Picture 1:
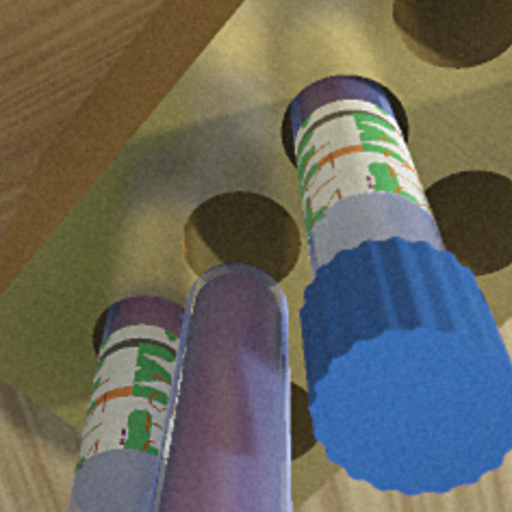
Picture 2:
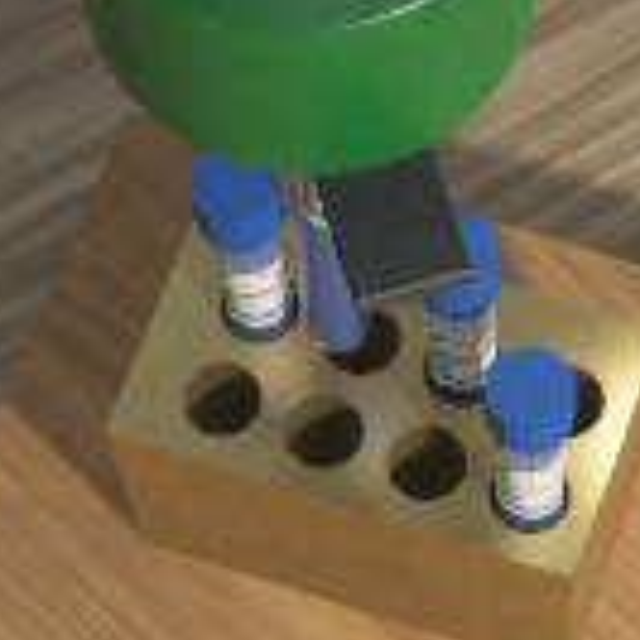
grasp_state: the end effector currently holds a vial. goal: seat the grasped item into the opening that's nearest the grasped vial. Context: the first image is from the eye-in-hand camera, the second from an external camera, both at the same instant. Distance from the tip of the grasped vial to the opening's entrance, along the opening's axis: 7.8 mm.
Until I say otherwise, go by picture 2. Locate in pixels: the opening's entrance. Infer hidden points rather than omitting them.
(360, 338)
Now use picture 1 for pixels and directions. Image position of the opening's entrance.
(240, 243)
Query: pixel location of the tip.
(237, 305)
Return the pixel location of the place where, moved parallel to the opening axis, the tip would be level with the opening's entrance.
(237, 272)
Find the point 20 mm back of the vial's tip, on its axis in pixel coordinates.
(229, 397)
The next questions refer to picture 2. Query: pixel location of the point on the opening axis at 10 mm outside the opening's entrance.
(357, 316)
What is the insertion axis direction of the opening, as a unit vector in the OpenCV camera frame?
[0.00, 0.28, 0.96]
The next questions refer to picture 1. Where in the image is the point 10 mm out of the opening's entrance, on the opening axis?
(241, 285)
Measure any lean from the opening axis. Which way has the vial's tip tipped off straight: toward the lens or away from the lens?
Away from the lens, by 6°.
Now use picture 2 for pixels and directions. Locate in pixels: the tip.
(335, 326)
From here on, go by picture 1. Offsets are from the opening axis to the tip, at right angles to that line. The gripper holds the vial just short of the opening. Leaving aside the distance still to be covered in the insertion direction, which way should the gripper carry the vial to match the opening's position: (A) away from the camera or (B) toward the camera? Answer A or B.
B
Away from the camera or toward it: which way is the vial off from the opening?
away
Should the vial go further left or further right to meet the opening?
right
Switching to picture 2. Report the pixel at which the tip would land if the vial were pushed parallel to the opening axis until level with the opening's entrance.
(338, 342)
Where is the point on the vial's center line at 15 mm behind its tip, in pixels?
(335, 288)
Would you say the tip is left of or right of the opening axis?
Left
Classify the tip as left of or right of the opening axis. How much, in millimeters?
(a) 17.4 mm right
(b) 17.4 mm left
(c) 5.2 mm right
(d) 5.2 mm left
d
